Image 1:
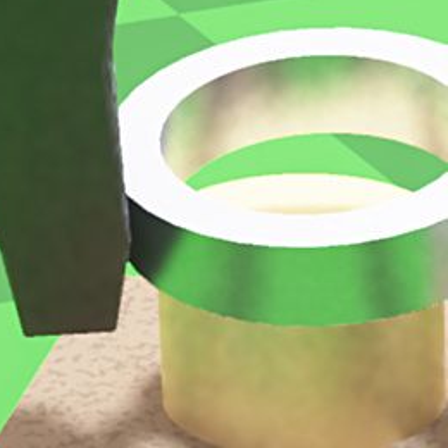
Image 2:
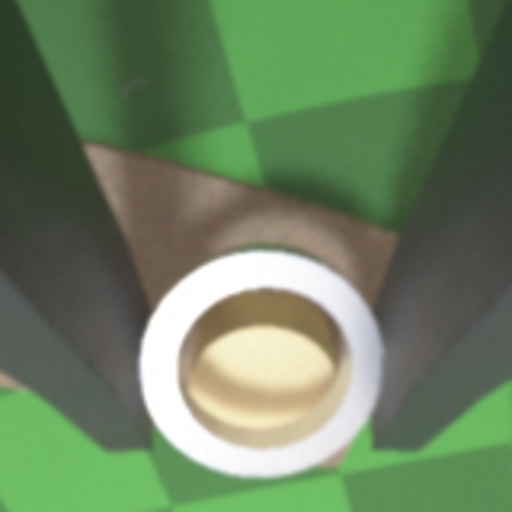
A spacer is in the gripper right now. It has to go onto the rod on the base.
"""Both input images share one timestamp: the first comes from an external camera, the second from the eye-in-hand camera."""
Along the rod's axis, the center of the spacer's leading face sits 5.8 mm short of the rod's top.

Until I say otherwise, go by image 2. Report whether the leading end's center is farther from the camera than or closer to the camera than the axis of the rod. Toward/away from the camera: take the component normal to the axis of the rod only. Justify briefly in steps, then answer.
Image 2: leading end at (260, 352), rod at (263, 392)
Image 1: leading end at (319, 211), rod at (297, 225)
Let g be the gap along the axis, d the offset away from image 2's camera, and s the offset to the right in image 2
s ≈ -0.4 mm
In image 2 it looks -6.1 mm out along the axis: 0.56 g + 0.83 d = -6.1
In image 1 it looks 1.1 mm out along the axis: 0.93 g + 0.37 d - 0.05 s = 1.1
Solving: g = 5.6 mm, d = -11.1 mm
Final answer: closer

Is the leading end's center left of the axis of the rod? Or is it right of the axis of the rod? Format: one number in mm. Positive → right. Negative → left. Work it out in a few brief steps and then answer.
Leading end at (260, 352), rod at (263, 392)
Gap along the axis ≈ 5.8 mm
Pushed straight on, it lands at (260, 333)
Its miss has a component of 2.7 px left
Scale that way ≈ 6.2 px/mm
Offset = 2.7 / 6.2 = 0.4 mm
Final answer: -0.4

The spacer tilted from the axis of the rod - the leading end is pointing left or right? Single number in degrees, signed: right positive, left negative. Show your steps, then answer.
Leading end at (260, 352)
10 mm back along its center line: (264, 377)
If it were straight, that would be at (260, 389)
The difference has a component of 4.2 px right
At about 7.22 px/mm, that's 4.2 / 7.22 = 0.6 mm
Its tail end leans asin(0.6 / 10) = 3° that way, so its leading end points left
Final answer: -3

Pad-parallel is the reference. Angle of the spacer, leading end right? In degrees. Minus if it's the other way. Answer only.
-3

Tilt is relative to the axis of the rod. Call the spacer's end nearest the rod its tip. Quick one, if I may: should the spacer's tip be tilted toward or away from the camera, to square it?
Toward
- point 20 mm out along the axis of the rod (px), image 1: (290, 8)
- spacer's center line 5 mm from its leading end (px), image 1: (316, 160)
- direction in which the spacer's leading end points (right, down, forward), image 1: [0.15, 0.87, 0.47]
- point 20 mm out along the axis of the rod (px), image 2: (263, 470)
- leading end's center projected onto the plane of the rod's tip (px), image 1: (321, 275)
